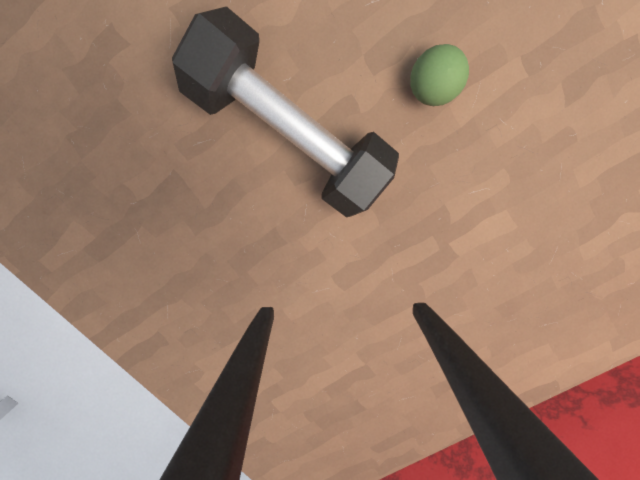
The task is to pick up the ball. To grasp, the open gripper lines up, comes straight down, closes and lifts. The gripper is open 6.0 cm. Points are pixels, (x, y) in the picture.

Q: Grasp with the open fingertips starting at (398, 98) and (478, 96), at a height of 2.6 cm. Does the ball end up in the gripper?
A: No
